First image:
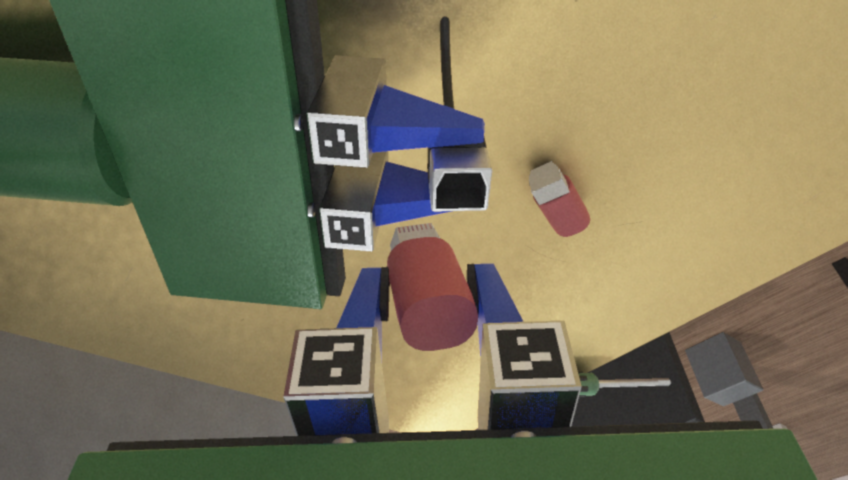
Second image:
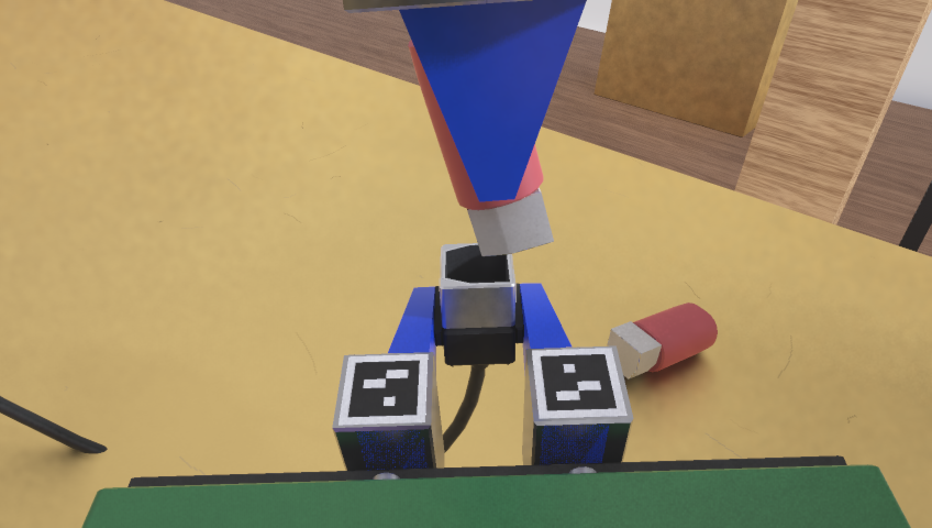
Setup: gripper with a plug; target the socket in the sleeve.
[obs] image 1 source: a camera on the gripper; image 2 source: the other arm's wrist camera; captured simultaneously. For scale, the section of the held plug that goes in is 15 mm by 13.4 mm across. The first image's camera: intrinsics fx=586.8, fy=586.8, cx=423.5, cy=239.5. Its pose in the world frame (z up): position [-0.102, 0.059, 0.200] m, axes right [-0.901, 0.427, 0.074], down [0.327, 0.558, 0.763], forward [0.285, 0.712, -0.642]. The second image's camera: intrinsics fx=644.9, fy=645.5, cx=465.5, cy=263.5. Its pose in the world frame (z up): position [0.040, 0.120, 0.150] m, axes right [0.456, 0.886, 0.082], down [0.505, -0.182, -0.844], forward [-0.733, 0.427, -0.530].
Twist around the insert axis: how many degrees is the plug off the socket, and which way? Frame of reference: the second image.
3°, counterclockwise
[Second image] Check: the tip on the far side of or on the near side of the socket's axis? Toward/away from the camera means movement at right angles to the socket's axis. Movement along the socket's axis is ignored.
near side
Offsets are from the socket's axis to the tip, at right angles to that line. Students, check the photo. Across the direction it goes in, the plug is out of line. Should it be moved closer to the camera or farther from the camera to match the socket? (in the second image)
Farther
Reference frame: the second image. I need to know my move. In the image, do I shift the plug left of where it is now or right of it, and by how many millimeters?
Left of it, 7.9 mm
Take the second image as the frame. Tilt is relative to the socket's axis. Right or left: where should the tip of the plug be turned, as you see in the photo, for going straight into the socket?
left
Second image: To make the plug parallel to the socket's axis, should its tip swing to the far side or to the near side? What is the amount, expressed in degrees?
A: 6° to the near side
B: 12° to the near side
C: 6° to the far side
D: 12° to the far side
C
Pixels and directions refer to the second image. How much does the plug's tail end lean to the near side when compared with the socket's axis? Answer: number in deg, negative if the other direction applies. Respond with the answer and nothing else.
-6
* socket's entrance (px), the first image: x=461, y=191
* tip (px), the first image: x=415, y=244
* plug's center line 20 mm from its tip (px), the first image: x=426, y=280
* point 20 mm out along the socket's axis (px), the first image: x=468, y=234
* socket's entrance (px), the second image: x=476, y=263
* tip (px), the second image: x=514, y=235
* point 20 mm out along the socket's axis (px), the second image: x=473, y=183
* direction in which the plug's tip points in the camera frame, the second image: [0.29, 0.85, 0.44]
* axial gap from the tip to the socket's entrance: 15.7 mm
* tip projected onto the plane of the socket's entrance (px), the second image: x=514, y=301
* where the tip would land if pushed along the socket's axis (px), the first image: x=413, y=210
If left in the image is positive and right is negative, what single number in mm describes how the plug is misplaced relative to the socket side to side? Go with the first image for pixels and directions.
+15.6 mm
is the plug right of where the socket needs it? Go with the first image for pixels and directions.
no
